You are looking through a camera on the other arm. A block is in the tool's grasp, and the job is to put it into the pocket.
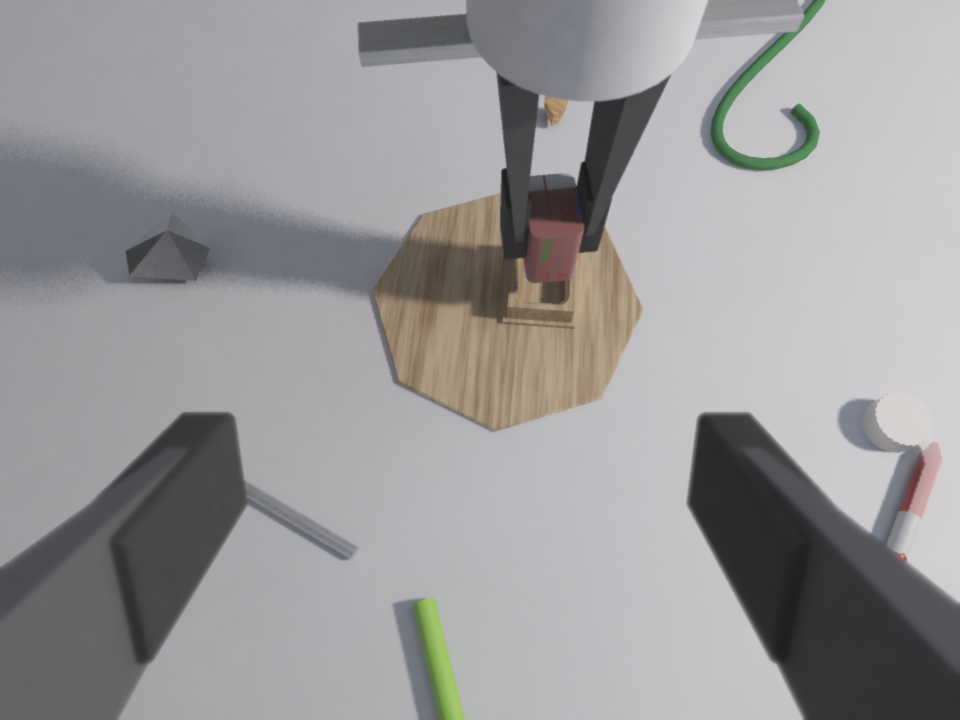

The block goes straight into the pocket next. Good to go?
No. Twist the block 10° clockwise, as seen from its rear end. Then guide it straight in.
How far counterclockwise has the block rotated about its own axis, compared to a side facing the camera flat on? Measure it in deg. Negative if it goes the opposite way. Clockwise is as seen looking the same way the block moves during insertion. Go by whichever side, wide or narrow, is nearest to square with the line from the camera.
15
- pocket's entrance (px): x=542, y=271
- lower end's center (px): x=546, y=252
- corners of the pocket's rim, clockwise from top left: x=521, y=242, x=567, y=245, x=565, y=302, x=517, y=299
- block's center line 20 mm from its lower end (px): x=549, y=227
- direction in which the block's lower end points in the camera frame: [0.01, 0.39, 0.92]
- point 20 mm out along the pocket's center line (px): x=546, y=249
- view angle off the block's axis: 33°
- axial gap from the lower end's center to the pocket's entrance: 17.9 mm
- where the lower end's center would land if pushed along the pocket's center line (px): x=543, y=272
